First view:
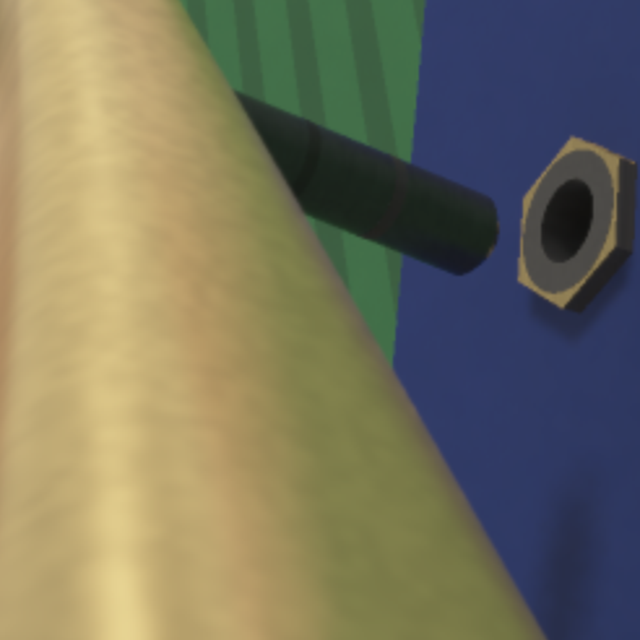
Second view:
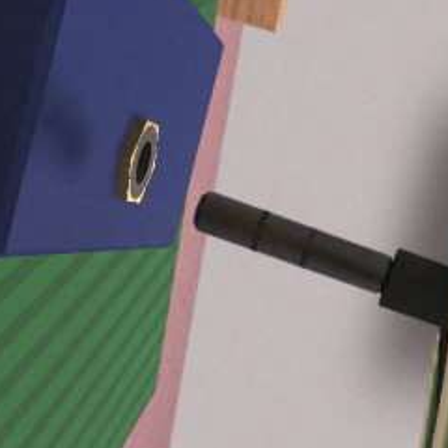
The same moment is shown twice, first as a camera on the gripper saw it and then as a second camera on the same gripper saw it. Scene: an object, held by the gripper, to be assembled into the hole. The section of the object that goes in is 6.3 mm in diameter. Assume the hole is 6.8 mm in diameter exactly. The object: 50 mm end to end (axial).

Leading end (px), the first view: (479, 238)
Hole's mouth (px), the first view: (567, 220)
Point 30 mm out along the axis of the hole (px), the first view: (225, 114)
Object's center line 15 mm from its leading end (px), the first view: (311, 170)
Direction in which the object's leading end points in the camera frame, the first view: [0.88, 0.36, 0.32]
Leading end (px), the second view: (198, 208)
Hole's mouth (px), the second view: (143, 162)
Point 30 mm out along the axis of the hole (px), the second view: (335, 214)
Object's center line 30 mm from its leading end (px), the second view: (389, 276)
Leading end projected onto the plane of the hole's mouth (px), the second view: (126, 189)
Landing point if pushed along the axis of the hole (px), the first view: (599, 275)
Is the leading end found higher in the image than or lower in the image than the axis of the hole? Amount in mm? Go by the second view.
Lower, 5 mm
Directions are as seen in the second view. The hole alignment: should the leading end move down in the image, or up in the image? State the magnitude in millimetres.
Up, 5 mm
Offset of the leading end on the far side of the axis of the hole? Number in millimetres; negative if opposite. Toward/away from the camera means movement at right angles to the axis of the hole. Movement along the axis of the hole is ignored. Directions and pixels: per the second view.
-5
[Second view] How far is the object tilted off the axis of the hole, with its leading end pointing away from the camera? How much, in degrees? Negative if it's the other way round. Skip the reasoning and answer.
-3
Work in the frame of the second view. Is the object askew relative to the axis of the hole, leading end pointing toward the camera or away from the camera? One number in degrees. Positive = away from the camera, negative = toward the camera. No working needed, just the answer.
-3
